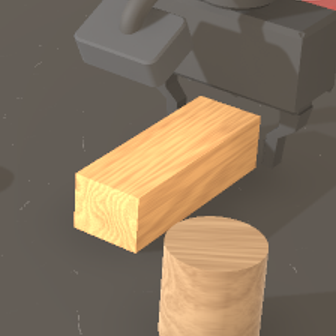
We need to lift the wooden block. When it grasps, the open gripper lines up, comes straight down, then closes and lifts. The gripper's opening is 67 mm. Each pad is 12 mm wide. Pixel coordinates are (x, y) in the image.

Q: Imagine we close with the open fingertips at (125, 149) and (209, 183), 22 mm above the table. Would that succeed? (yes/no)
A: yes
